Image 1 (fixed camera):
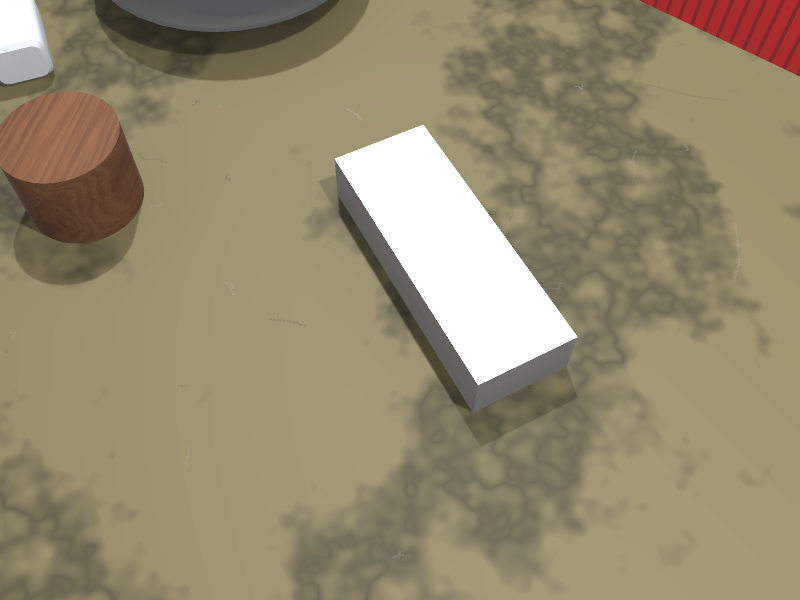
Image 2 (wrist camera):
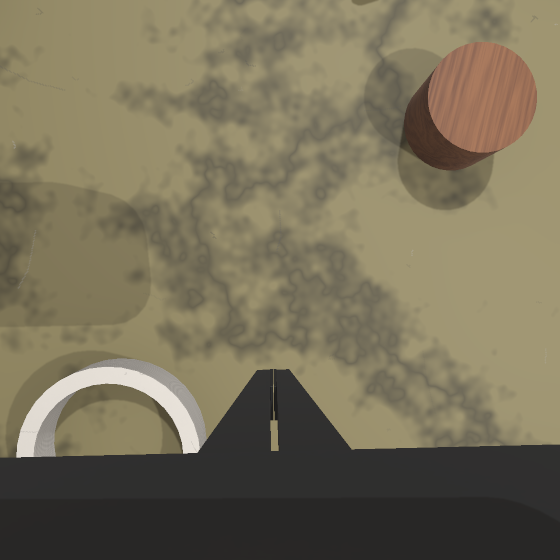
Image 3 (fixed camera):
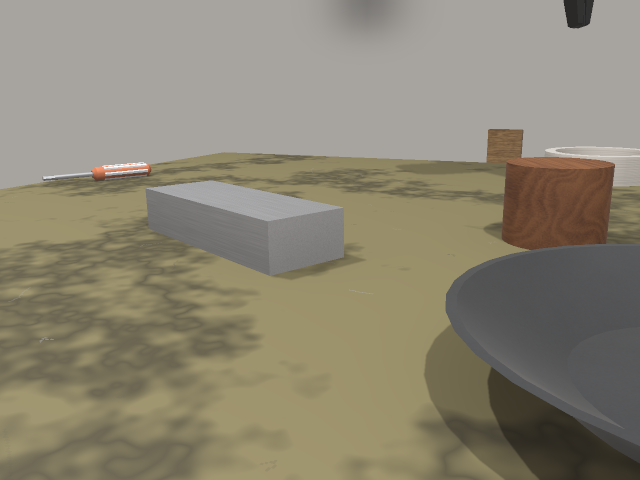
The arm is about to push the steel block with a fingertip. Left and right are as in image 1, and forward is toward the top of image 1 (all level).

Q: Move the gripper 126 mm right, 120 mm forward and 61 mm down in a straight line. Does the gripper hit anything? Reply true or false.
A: false
